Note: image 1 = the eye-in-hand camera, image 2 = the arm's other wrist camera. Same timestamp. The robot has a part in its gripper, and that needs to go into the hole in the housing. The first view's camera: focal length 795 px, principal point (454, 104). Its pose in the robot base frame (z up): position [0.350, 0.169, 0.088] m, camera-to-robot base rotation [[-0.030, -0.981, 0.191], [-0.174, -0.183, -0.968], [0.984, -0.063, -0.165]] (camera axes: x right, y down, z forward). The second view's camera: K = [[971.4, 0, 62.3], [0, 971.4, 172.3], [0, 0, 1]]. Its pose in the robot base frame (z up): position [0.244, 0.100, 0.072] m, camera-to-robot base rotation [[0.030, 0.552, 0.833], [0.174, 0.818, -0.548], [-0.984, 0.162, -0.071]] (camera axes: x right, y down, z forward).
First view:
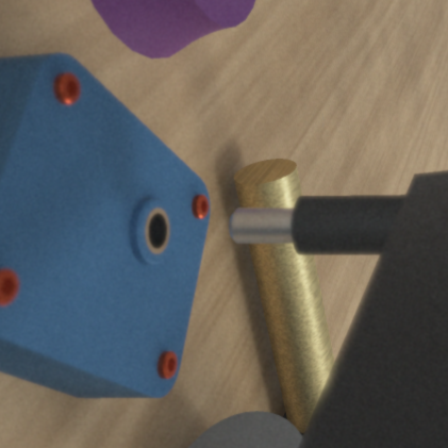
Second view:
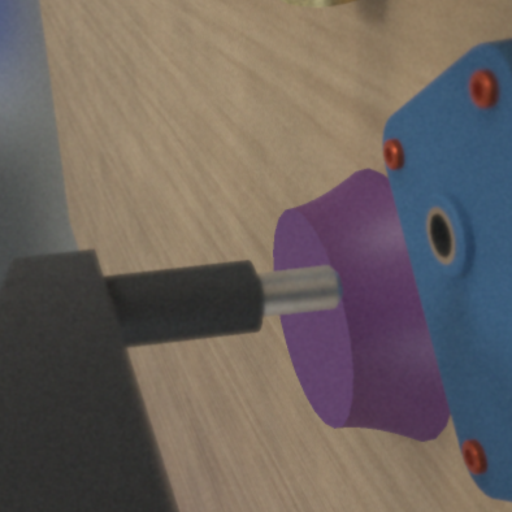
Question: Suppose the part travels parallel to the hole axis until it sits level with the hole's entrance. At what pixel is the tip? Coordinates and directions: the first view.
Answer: (143, 229)
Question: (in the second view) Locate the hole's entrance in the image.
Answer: (440, 235)
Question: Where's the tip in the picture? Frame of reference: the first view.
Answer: (233, 225)
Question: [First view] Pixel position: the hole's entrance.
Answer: (157, 230)
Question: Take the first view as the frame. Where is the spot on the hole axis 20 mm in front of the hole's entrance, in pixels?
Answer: (271, 226)
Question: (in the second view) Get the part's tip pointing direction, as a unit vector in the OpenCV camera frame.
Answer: [0.99, -0.10, 0.07]
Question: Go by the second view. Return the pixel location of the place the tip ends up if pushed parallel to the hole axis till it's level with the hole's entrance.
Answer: (454, 265)
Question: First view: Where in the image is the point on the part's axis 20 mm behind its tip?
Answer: (357, 225)
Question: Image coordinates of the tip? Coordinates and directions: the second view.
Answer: (336, 286)
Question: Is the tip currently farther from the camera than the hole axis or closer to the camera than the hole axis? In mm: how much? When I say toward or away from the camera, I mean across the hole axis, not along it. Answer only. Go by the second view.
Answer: Closer, 1.8 mm
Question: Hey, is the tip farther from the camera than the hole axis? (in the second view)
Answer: No
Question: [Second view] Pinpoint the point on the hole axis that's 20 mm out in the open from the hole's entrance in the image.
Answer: (293, 261)
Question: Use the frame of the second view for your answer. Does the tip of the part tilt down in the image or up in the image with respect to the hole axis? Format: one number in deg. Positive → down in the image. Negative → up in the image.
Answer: 3
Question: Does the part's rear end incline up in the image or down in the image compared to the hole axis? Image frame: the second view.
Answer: Up
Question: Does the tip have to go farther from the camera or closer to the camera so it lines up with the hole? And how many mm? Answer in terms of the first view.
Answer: Farther, 4.4 mm
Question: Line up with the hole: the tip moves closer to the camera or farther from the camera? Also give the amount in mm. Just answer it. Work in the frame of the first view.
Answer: Farther, 4.4 mm
